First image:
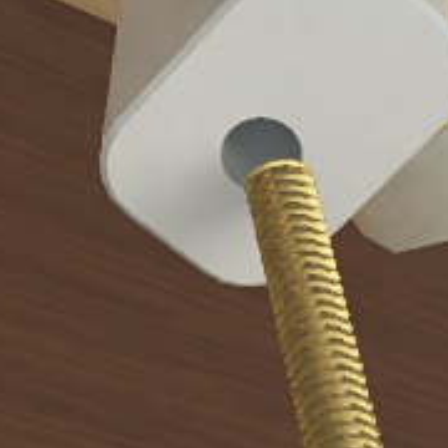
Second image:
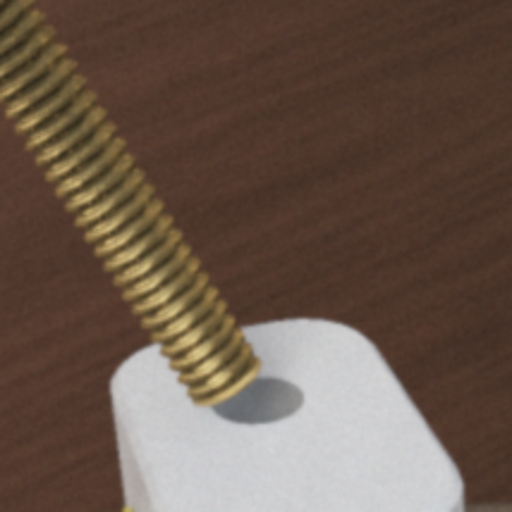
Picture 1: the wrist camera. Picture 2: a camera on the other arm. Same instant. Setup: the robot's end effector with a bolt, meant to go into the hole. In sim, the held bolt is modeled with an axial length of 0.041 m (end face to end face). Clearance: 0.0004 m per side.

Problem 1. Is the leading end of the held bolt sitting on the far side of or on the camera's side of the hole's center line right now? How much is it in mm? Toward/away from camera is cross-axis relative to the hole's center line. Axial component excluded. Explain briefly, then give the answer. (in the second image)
The second image: leading end at (228, 384), hole at (257, 400)
The first image: leading end at (278, 180), hole at (261, 155)
Let g be the gap along the axis, d the offset away from the second image's camera, and s the offset to the right in the second image
s ≈ -2.0 mm
In the second image it looks 1.3 mm out along the axis: 0.86 g + 0.51 d = 1.3
In the first image it looks 1.3 mm across the axis (right is positive): -0.82 d - 0.57 s = 1.3
Solving: g = 1.6 mm, d = -0.2 mm
So: Camera's side, 0.2 mm
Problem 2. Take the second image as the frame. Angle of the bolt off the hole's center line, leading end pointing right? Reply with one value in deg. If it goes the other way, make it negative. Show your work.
Leading end at (228, 384)
20 mm back along its center line: (77, 147)
If it were straight, that would be at (206, 120)
The difference has a component of 132.8 px left
At about 15.16 px/mm, that's 132.8 / 15.16 = 8.8 mm
Its tail end leans asin(8.8 / 20) = 26° that way, so its leading end points right
So: 26
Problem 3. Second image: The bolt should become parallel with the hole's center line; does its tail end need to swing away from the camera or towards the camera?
Towards
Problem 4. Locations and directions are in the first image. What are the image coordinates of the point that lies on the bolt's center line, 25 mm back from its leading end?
(340, 433)
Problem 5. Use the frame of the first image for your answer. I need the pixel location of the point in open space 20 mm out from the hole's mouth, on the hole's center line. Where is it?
(266, 270)
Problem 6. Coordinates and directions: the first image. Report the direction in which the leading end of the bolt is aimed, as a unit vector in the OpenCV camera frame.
[-0.23, -0.84, 0.49]
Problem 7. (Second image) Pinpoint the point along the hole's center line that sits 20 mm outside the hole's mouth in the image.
(238, 141)
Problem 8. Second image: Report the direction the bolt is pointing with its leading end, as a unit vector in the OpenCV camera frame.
[0.48, 0.78, 0.40]
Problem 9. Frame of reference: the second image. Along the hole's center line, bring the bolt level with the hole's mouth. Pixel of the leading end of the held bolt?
(230, 403)
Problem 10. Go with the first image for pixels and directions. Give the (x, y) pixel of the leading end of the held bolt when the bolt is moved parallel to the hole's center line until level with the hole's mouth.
(278, 171)
